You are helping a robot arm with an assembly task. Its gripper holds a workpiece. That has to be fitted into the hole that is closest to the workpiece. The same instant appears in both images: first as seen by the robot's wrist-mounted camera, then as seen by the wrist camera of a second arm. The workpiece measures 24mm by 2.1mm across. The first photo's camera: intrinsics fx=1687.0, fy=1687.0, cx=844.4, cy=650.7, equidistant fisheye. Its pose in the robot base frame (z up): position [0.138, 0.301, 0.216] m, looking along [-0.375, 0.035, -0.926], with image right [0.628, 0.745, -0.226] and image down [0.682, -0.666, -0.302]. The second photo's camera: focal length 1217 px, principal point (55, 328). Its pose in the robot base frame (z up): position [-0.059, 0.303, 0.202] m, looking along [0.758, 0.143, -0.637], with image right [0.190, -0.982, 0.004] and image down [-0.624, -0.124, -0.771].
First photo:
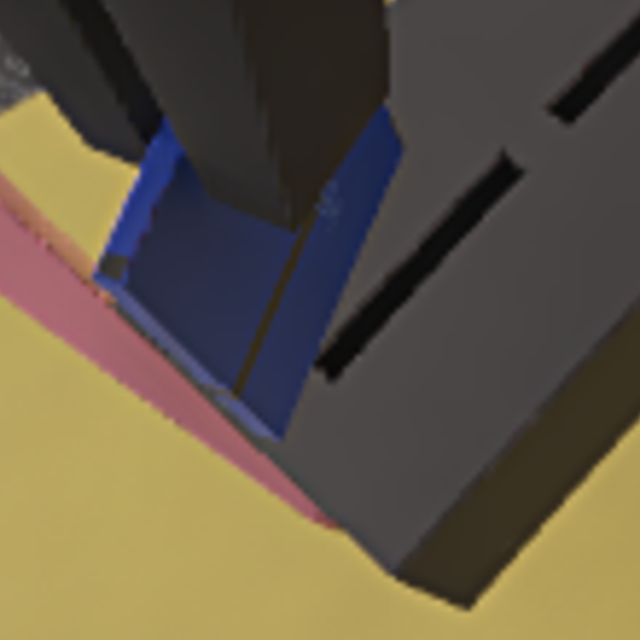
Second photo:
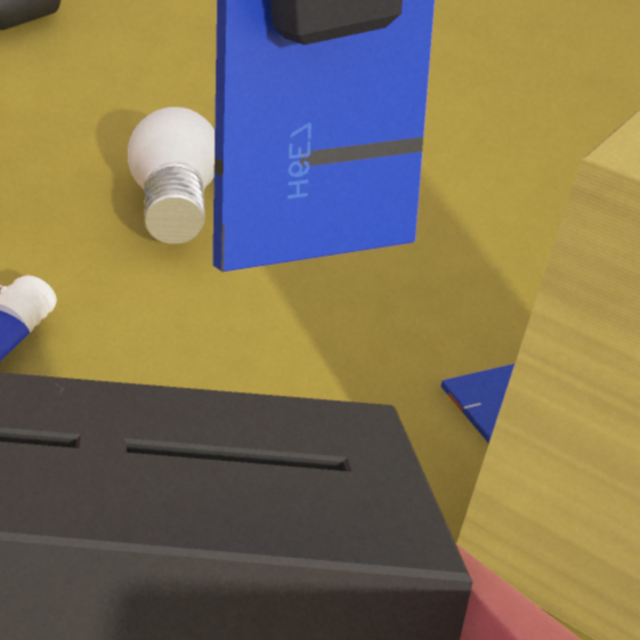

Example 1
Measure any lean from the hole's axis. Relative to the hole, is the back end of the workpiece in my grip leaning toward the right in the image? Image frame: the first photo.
Yes
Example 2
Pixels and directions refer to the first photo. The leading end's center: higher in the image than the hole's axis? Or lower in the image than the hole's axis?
Lower
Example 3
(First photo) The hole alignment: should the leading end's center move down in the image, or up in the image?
Up
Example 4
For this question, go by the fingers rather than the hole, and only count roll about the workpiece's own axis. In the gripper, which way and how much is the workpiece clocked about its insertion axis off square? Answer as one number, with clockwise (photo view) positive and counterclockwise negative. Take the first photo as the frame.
-6.4°
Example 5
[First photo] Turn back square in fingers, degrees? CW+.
+6.4°
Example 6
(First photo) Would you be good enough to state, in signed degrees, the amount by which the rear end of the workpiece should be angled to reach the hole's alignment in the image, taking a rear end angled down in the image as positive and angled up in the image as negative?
+4.0°
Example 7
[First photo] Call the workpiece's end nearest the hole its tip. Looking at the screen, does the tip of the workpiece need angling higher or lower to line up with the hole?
Higher
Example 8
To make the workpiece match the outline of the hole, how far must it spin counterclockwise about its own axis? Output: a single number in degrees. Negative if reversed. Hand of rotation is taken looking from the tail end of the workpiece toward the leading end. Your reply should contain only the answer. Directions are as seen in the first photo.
-23.3
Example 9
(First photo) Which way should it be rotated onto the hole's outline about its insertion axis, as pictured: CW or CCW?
CW
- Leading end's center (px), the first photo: (331, 288)
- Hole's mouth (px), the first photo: (418, 265)
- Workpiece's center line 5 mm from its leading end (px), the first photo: (314, 263)
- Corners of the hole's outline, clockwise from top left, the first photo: (504, 153), (524, 170), (333, 380), (313, 361)
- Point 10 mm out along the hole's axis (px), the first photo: (385, 228)
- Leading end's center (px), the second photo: (315, 254)
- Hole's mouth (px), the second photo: (235, 454)
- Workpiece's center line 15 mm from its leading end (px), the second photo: (322, 119)
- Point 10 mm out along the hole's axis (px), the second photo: (246, 373)
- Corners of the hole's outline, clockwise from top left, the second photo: (127, 440), (343, 458), (347, 469), (126, 450)
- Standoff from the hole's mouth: 22.3 mm
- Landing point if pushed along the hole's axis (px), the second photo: (288, 436)
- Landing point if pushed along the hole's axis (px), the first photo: (413, 362)
